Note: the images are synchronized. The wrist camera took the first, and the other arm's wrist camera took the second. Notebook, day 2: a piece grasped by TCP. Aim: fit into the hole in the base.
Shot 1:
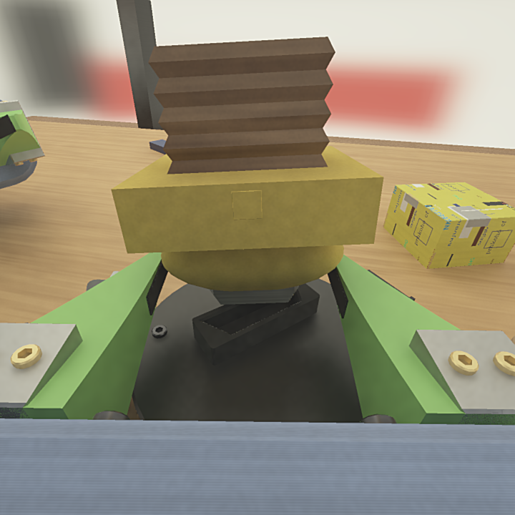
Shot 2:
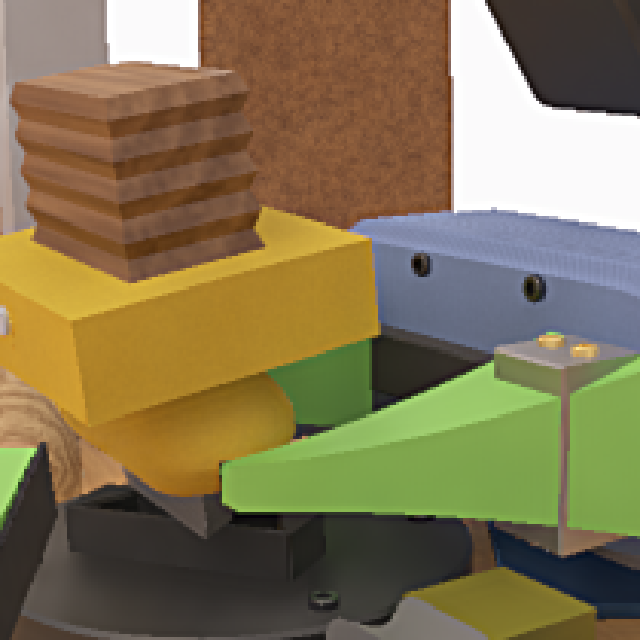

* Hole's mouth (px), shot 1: (259, 306)
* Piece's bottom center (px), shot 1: (254, 298)
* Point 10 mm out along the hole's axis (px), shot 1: (260, 284)
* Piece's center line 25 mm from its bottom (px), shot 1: (251, 231)
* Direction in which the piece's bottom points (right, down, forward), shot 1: [0.05, 0.89, 0.45]
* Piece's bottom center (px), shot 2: (181, 504)
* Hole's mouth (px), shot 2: (191, 507)
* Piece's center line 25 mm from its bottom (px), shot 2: (159, 367)
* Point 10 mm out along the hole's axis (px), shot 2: (188, 451)
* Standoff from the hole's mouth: 1.5 mm
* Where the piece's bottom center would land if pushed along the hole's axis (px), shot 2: (182, 513)
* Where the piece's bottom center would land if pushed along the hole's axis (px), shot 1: (254, 301)
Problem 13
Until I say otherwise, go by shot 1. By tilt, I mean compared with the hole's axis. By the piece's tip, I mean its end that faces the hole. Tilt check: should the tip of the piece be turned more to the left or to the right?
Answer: left
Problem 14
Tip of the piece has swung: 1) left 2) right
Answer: 2
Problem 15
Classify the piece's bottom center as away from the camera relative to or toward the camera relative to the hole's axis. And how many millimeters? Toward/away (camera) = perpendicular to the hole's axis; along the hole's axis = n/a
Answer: 2.6 mm away
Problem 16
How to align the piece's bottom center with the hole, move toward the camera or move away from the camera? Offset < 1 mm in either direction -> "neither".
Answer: Toward
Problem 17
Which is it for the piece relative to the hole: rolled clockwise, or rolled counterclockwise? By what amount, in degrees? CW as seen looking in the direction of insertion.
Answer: 34° clockwise
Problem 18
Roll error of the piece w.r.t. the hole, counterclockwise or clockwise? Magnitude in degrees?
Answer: 34° clockwise
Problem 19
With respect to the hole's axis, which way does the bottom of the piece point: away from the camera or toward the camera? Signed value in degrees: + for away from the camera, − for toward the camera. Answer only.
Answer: -7
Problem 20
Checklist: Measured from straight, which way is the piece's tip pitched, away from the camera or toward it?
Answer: The tip is pitched 7° toward the camera.
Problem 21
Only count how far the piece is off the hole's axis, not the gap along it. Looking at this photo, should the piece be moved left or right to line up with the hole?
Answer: It should be moved right.
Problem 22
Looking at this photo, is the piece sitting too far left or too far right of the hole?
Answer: It's sitting too far left.
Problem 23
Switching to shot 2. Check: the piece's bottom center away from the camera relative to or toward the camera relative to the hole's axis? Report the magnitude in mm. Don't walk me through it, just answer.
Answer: 2.8 mm toward
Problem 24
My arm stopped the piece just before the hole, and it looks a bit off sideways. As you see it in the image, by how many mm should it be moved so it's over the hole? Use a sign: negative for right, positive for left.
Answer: -1.7 mm
